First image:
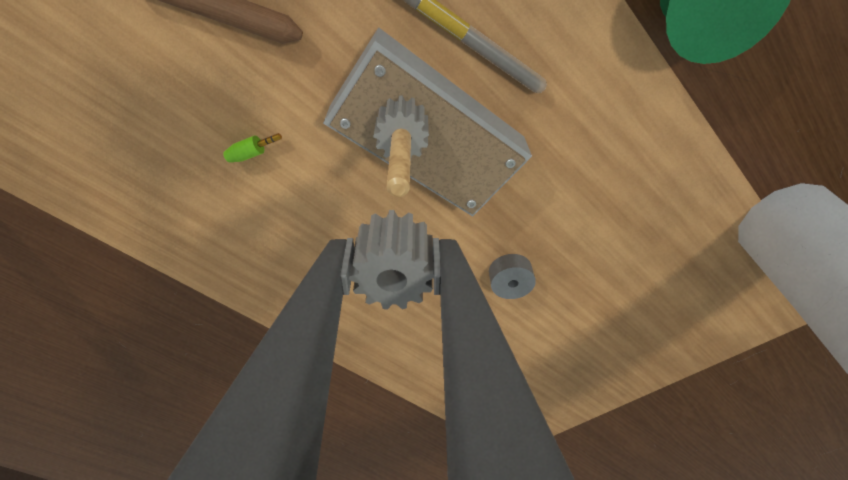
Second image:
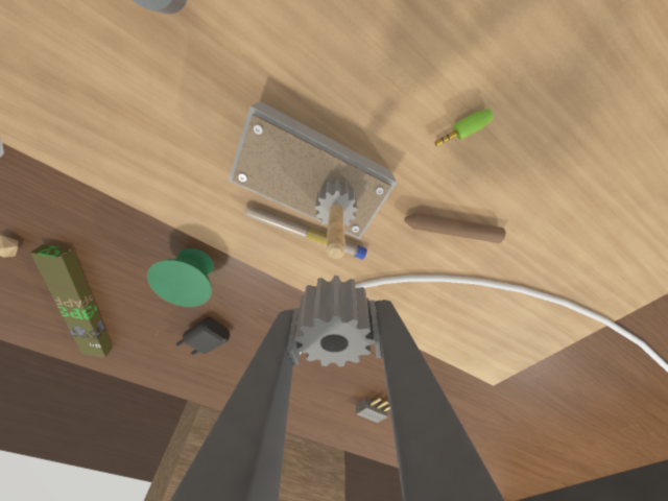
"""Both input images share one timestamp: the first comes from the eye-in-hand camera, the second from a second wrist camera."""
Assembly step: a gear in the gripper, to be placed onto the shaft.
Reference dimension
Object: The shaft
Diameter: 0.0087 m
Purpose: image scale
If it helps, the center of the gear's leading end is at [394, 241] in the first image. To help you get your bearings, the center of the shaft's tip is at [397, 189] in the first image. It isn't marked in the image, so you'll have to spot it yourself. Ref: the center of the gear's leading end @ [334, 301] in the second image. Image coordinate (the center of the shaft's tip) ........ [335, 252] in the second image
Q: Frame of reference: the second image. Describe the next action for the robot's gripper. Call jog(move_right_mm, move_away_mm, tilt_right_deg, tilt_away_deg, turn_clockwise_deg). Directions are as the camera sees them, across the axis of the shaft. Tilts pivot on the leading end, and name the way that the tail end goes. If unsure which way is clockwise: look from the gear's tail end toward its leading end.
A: jog(0.0, 0.0, 0, 0, 0)
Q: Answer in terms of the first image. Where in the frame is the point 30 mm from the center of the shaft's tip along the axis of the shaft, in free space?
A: [394, 240]
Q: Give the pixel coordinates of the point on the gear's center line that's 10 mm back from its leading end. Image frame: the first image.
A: [393, 262]
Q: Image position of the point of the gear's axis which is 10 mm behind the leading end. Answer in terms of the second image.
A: [334, 323]
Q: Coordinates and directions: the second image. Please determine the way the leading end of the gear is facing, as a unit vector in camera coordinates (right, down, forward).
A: [0.01, -0.57, 0.82]
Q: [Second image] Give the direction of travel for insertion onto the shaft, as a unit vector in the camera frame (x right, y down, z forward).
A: [0.01, -0.57, 0.82]
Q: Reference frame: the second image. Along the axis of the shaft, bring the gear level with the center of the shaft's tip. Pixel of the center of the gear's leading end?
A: [335, 253]
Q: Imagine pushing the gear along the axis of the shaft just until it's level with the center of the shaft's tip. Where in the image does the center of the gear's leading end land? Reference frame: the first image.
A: [398, 189]
